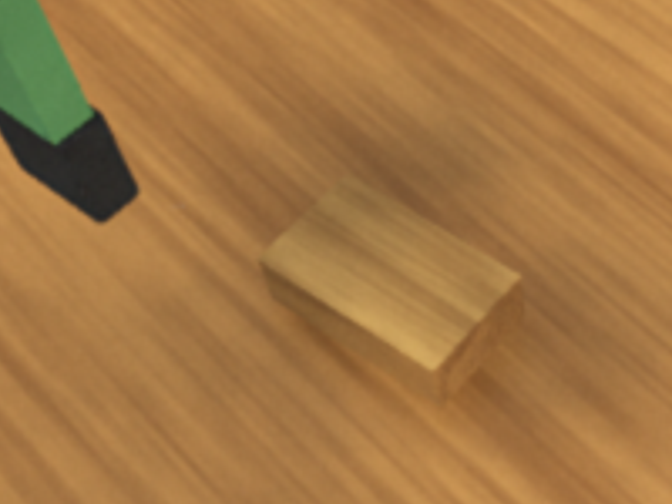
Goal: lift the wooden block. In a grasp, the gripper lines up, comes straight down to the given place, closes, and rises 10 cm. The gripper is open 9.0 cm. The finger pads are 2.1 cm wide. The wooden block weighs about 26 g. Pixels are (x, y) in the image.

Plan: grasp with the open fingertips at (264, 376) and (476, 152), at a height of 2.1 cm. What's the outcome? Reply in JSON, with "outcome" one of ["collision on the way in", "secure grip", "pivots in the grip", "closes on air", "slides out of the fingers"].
{"outcome": "closes on air"}
